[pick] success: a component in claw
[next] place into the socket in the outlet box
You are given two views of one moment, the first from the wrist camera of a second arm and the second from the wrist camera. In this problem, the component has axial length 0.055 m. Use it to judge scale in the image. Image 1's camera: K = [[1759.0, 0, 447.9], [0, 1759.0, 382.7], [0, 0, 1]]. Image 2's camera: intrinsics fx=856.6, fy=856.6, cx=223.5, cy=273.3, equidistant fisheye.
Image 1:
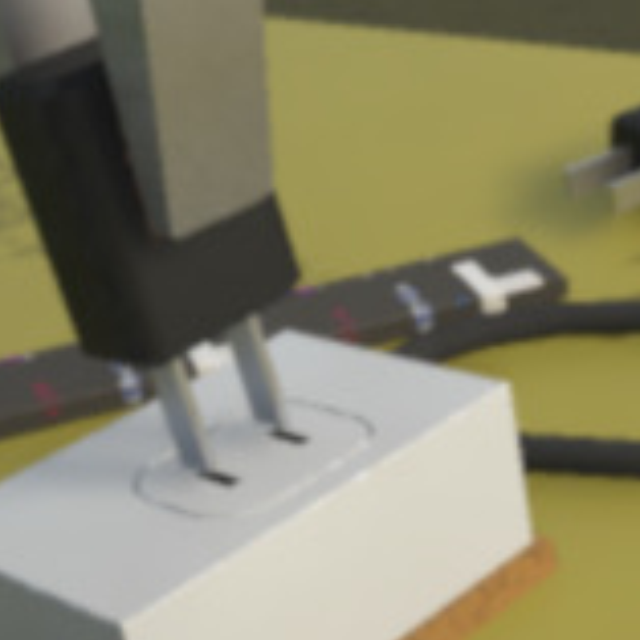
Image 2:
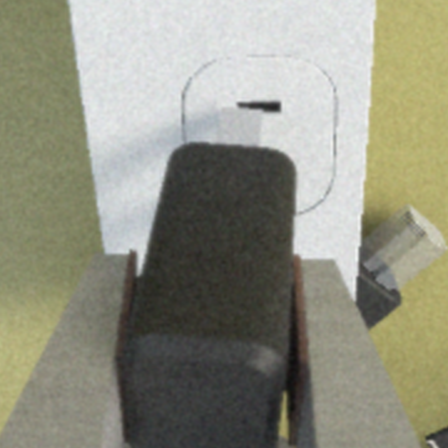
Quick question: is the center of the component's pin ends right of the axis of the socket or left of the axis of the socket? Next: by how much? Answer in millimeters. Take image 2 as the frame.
Left, 3 mm
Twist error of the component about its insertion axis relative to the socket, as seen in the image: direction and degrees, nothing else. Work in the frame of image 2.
clockwise 4°
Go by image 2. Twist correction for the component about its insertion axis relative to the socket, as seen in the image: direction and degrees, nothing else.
counterclockwise 4°
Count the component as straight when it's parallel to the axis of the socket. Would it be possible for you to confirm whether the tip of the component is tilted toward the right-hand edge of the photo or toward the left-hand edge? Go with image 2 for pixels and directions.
It is tilted toward the right-hand edge.
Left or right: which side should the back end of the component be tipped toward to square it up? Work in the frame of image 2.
Right
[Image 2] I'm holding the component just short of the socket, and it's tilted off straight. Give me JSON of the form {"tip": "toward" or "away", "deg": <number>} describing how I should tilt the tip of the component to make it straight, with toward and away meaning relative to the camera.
{"tip": "away", "deg": 4}
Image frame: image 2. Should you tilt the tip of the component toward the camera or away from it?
away
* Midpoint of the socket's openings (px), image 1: (253, 456)
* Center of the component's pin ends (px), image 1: (238, 446)
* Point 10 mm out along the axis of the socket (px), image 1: (239, 388)
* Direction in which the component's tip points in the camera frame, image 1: [0.25, 0.88, 0.40]
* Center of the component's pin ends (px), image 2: (241, 144)
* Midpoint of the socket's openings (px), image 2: (259, 141)
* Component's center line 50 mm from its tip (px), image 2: (206, 393)
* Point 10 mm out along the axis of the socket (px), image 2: (261, 176)
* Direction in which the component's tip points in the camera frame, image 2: [0.10, -0.69, 0.72]
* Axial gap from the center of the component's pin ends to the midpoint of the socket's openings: 1 mm
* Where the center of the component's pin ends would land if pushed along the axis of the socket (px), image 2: (241, 141)
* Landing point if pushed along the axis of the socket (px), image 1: (239, 451)
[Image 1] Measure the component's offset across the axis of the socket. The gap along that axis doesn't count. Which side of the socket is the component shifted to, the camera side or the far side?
The far side, 2 mm.
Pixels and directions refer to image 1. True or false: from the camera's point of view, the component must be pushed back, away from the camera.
False
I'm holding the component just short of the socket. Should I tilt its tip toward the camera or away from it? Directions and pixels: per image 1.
Away from the camera.
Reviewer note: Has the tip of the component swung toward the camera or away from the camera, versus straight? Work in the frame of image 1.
The tip has swung 2° toward the camera.
